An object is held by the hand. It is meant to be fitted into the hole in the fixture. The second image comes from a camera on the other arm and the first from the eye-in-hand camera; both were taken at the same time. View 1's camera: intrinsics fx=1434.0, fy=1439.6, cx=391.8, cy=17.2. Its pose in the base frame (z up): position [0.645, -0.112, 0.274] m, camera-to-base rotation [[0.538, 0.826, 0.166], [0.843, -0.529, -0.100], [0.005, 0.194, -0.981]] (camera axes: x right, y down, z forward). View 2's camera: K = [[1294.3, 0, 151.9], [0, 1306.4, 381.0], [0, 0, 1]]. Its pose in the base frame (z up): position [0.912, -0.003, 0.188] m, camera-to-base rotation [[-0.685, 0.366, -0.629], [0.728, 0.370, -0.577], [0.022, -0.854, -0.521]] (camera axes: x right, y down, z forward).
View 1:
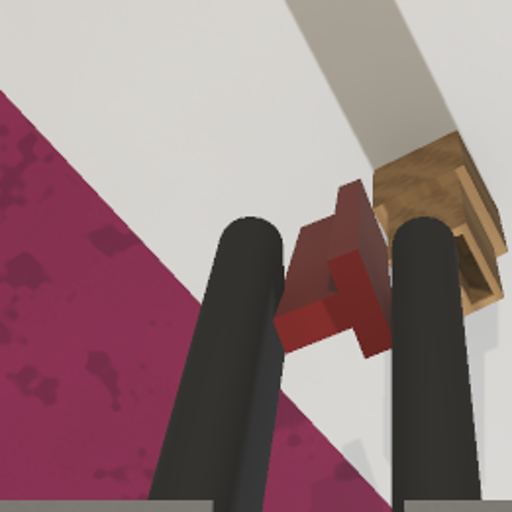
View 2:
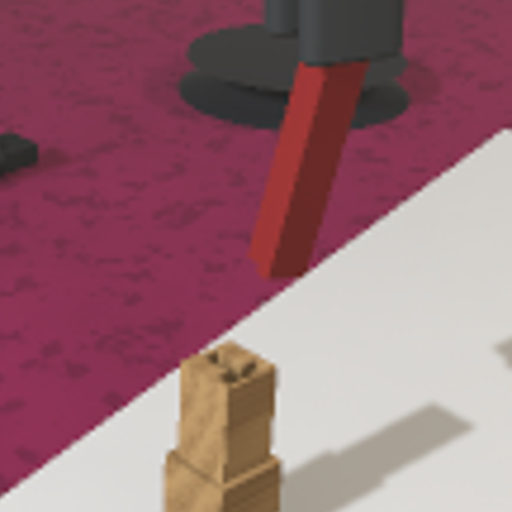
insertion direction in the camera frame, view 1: [-0.01, -0.19, 0.98]
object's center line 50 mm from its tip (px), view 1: (332, 287)
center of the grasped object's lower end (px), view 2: (270, 266)

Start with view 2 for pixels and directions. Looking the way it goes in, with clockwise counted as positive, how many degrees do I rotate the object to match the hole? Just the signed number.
-5

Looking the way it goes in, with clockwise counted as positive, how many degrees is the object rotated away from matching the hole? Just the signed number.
+5
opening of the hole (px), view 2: (229, 364)
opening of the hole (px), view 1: (445, 279)
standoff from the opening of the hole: 13.1 mm
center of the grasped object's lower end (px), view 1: (339, 226)

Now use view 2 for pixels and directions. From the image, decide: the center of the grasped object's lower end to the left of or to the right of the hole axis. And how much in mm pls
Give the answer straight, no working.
right, 7.3 mm

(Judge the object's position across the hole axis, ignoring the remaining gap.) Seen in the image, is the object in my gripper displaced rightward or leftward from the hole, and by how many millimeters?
Rightward, 7.3 mm

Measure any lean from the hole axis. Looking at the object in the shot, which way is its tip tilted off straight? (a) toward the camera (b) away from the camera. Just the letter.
a
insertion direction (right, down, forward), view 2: [-0.02, 0.85, 0.52]
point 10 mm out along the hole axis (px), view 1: (448, 302)

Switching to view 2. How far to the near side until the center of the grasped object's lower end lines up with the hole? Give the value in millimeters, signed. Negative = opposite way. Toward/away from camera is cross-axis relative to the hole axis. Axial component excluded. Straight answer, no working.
20.9

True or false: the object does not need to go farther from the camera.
True

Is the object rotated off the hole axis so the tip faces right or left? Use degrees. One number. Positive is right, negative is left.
-11

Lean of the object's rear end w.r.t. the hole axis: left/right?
right
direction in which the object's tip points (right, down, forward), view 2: [-0.21, 0.85, 0.48]
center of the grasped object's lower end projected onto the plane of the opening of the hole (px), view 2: (266, 319)
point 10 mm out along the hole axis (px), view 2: (232, 322)
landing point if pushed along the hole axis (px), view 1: (342, 199)
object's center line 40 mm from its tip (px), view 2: (319, 92)

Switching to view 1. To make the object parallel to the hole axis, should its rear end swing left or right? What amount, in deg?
left, 1 degree

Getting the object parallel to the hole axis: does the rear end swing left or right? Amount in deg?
left, 1 degree
